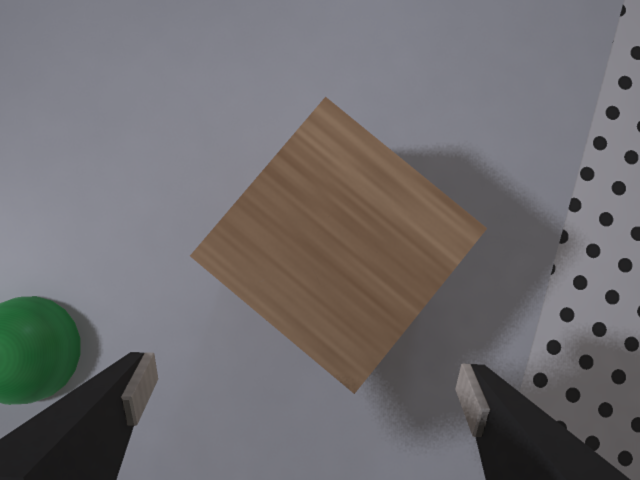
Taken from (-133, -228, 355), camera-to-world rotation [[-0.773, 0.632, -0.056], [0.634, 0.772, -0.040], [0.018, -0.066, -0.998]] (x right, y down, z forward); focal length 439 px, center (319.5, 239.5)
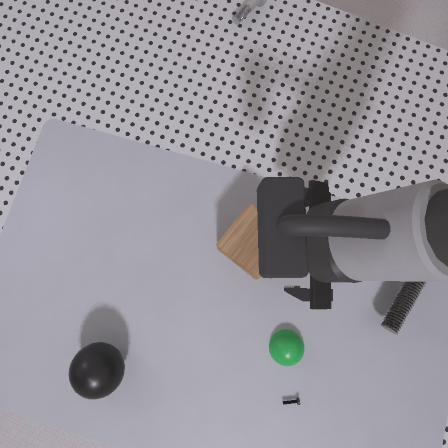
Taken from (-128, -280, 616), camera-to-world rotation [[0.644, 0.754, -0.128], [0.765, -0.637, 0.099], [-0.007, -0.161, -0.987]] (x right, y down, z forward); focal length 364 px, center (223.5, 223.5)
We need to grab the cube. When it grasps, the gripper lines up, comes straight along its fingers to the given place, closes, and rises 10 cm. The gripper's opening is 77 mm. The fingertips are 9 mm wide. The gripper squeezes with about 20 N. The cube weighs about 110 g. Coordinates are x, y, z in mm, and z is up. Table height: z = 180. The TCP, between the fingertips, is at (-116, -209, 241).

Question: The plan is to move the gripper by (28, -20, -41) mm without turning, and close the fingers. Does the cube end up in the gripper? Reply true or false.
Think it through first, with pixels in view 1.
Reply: Open fingertips: (97, 346) and (319, 354)
Their height above the table: 20 mm
Way in: a finger hits the cube at (336, 361).
Answer: false
